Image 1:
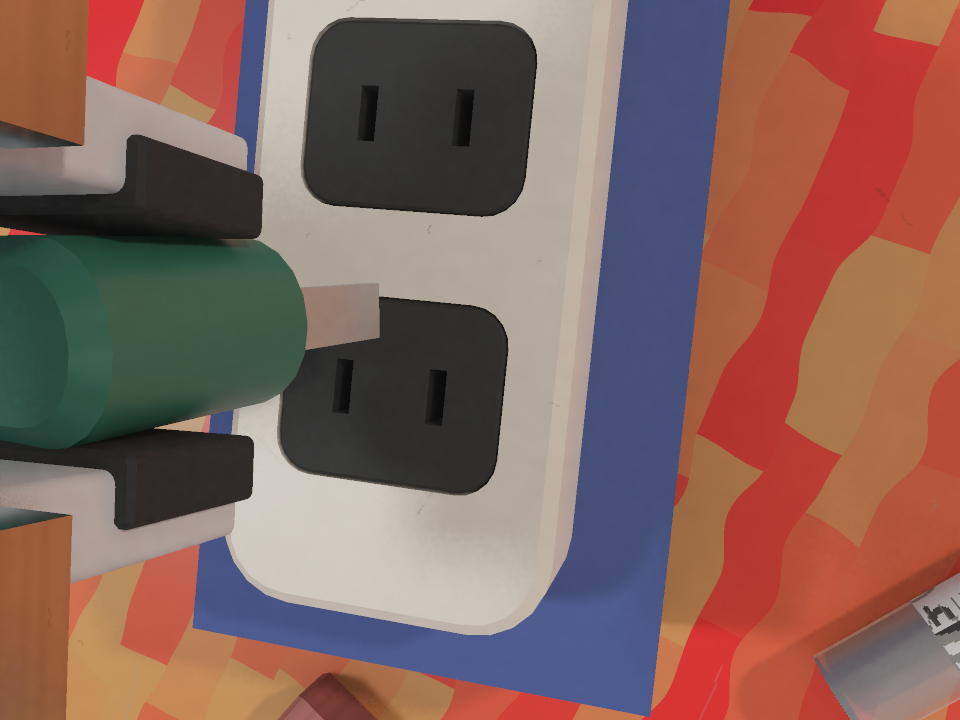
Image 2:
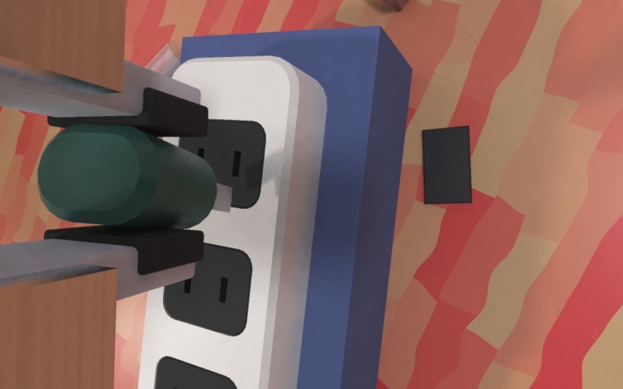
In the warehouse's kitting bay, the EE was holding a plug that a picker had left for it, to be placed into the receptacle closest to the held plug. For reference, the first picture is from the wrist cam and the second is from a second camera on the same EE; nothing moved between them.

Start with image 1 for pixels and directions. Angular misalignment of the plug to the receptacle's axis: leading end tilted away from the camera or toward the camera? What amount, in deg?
toward, 14°

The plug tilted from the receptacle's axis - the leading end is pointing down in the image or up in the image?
up

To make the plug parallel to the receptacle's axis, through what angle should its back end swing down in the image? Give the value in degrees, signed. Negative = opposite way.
-4

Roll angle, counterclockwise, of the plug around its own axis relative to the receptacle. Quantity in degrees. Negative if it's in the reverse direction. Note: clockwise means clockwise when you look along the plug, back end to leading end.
4

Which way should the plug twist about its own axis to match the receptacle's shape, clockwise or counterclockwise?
clockwise

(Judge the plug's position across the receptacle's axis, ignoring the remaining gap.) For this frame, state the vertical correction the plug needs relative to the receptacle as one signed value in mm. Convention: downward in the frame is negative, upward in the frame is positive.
-10.7 mm

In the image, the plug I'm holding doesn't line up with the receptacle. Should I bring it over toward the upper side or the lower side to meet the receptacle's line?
lower

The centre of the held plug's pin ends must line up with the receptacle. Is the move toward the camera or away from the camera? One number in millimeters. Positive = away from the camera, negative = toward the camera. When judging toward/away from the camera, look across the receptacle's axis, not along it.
-3.3

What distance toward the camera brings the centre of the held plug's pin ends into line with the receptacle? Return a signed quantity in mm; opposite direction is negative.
3.3
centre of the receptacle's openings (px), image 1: x=388, y=391
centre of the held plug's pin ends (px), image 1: x=330, y=308
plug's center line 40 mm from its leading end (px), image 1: x=32, y=339
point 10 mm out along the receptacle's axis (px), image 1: x=361, y=396
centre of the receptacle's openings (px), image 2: x=217, y=162
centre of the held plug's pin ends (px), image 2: x=205, y=198
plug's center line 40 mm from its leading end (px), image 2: x=104, y=174
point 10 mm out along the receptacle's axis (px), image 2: x=194, y=158
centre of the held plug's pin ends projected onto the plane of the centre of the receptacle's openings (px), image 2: x=228, y=199
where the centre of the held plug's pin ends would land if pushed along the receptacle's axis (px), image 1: x=360, y=310
